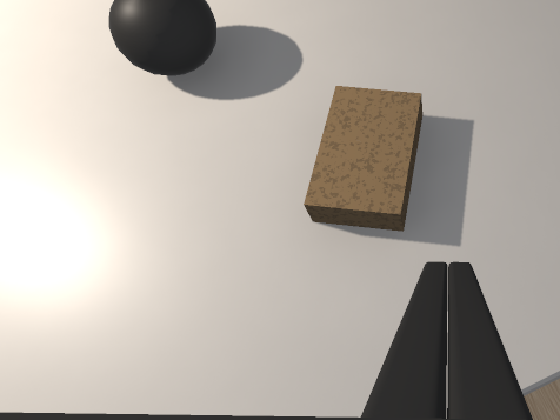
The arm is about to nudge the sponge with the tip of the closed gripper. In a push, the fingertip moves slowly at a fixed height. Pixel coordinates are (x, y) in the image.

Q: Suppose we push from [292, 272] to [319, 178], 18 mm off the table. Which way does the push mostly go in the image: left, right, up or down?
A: up

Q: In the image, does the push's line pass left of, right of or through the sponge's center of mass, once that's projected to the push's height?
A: Left of it

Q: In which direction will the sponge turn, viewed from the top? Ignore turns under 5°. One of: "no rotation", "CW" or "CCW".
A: CW
